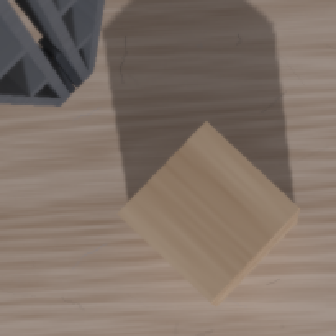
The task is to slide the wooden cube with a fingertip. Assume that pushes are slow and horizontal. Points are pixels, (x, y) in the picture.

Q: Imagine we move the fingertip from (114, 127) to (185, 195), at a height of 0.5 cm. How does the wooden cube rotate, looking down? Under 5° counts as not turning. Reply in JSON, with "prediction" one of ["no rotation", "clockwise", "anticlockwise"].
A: {"prediction": "no rotation"}
